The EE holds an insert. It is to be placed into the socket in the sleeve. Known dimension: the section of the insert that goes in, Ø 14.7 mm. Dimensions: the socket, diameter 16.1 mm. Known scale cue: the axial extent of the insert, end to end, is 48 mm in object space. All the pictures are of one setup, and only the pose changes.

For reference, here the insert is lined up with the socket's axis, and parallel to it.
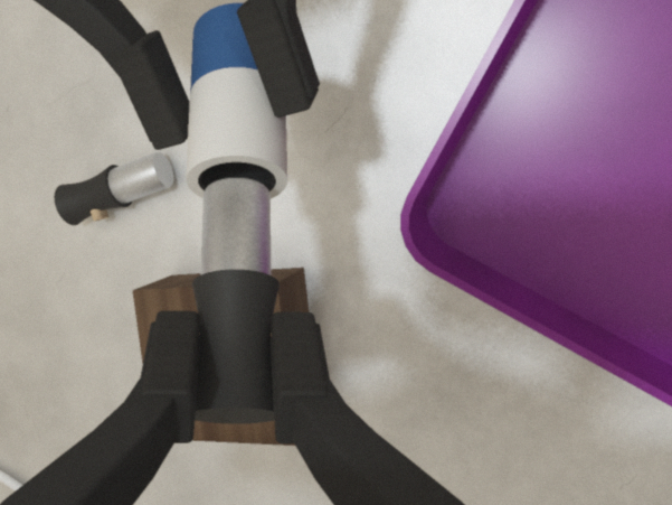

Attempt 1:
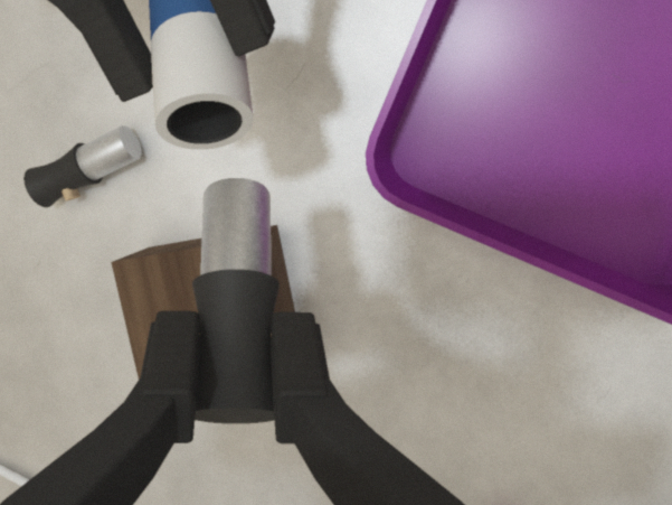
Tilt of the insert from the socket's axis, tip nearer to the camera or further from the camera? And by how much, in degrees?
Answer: 0°
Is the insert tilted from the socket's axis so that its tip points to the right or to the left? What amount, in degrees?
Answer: 6° right
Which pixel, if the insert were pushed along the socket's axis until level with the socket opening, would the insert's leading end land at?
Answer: (229, 124)
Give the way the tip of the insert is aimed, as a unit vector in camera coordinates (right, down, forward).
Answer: [0.00, -0.91, 0.41]

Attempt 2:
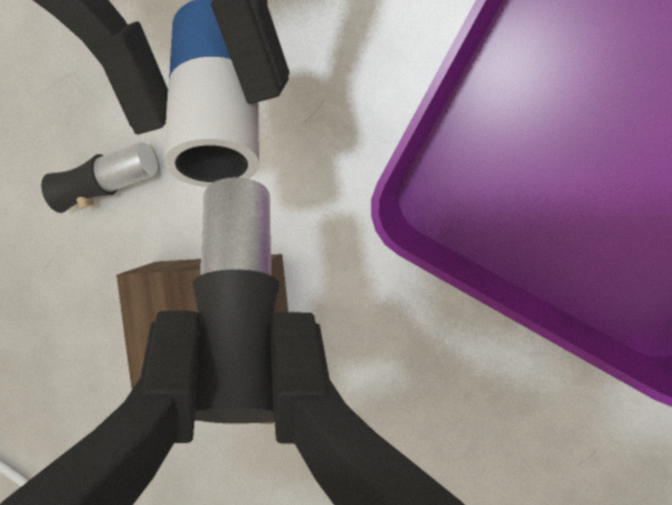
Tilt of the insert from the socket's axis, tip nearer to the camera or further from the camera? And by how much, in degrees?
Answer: 0°
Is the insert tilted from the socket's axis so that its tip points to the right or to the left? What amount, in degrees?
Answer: 0°
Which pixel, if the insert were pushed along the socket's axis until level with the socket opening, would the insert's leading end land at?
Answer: (237, 149)
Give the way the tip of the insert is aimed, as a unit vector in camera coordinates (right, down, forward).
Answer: [0.00, -0.91, 0.41]

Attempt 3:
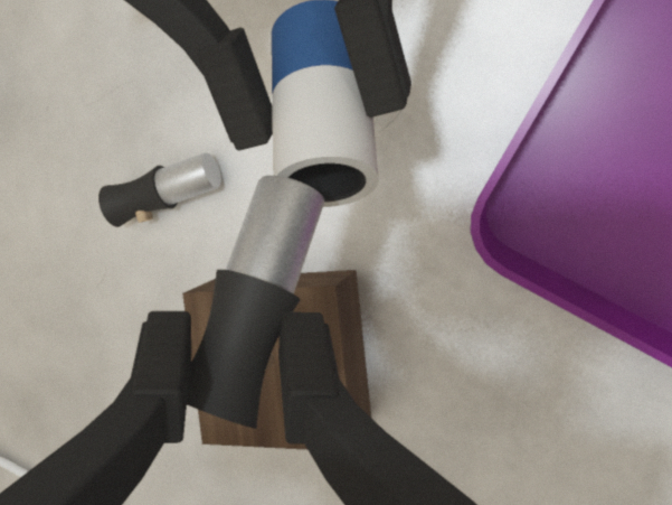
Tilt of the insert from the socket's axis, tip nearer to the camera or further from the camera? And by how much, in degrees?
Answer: 10° nearer
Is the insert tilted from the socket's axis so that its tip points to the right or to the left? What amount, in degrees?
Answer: 21° right
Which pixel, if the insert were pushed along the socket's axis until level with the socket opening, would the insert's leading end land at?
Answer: (291, 178)
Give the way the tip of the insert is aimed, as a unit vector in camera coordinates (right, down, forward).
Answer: [0.34, -0.92, 0.20]

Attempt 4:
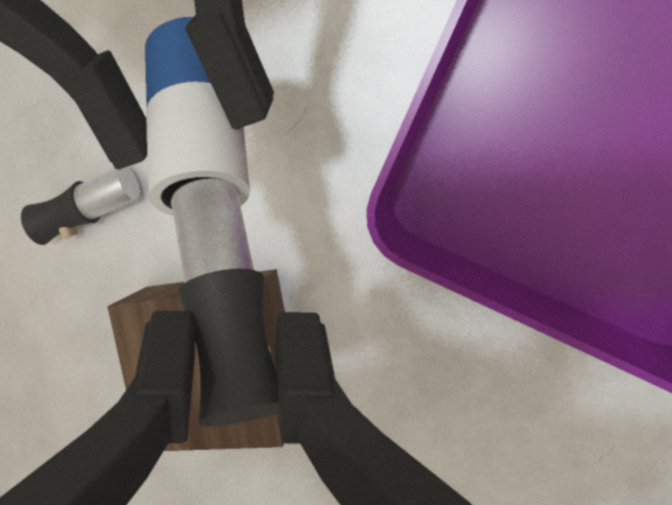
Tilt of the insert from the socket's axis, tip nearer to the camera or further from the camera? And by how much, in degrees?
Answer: 0°
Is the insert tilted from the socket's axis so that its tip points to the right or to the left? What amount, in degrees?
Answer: 6° left
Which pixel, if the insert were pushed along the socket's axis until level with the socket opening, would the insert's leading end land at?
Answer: (203, 191)
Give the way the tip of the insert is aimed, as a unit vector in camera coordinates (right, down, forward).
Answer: [-0.19, -0.90, 0.39]

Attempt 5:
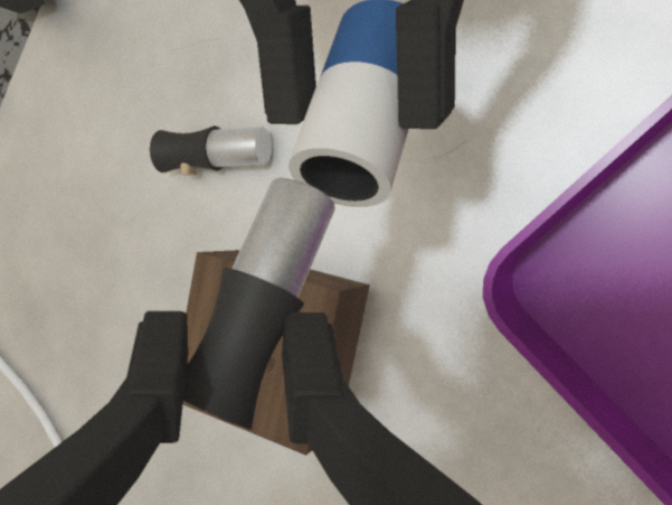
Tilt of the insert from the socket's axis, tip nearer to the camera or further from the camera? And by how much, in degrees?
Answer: 11° nearer
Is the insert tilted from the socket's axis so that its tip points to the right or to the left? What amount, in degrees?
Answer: 5° right
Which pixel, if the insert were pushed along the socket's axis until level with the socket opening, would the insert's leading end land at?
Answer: (312, 169)
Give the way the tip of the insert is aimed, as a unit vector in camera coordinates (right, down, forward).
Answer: [0.40, -0.89, 0.20]

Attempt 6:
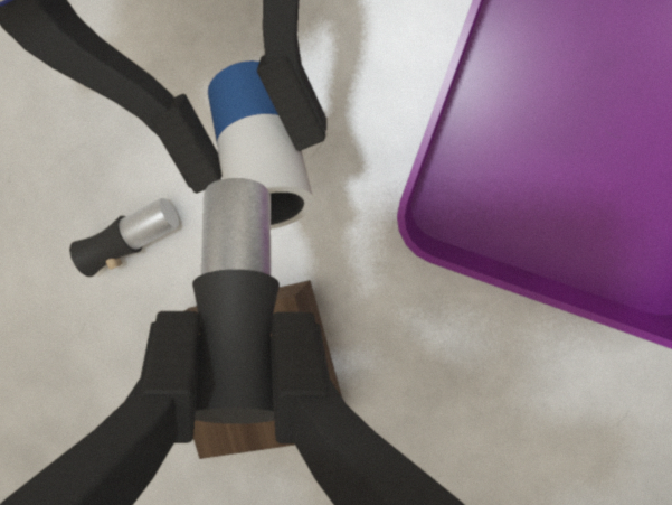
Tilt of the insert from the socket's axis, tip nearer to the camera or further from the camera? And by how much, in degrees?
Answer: 2° nearer
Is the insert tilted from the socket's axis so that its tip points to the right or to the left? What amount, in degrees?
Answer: 10° right
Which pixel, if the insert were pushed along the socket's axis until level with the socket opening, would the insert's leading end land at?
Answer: (230, 158)
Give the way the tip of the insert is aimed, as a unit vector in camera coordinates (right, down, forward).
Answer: [0.00, -0.91, 0.41]
